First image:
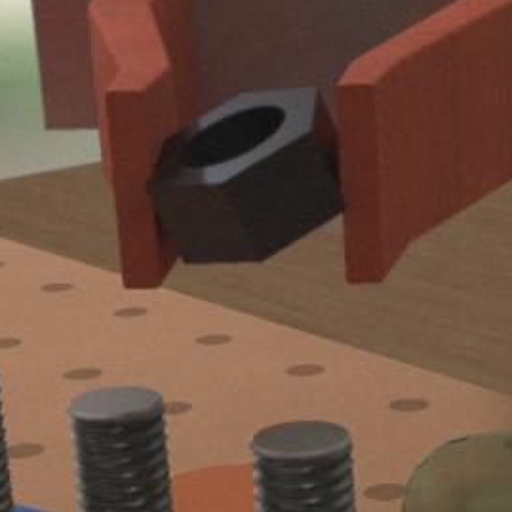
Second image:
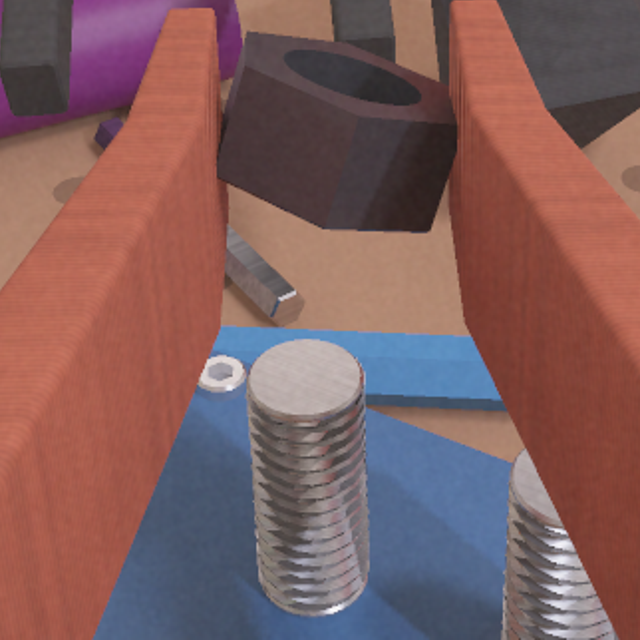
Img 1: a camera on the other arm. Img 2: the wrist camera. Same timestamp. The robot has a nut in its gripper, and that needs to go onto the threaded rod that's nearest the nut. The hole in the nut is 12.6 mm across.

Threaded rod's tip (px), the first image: (300, 436)
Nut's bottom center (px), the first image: (270, 215)
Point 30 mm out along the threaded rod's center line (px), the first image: (283, 174)
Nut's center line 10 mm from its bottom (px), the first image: (232, 137)
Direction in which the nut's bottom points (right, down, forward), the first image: [0.35, 0.78, 0.52]
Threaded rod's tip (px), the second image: (304, 376)
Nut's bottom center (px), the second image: (319, 183)
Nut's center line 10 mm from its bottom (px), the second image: (352, 78)
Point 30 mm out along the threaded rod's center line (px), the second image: (292, 116)
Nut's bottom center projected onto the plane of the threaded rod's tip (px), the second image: (327, 397)
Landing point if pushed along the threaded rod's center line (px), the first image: (284, 427)

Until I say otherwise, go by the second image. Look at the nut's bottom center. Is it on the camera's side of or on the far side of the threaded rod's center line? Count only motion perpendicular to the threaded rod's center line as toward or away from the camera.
Camera's side

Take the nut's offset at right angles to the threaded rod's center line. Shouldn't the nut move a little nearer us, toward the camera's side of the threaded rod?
No

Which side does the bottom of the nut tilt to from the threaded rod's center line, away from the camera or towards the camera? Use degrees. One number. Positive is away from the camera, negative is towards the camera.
-14.6

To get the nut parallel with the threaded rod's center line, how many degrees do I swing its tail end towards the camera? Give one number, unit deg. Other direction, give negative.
+14.6

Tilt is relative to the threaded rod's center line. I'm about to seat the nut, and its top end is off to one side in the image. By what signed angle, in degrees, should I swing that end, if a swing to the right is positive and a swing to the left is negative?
-18.5°

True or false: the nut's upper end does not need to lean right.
true

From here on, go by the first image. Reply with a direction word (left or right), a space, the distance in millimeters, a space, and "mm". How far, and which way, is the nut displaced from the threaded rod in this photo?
left 1.7 mm

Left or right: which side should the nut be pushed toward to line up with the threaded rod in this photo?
right
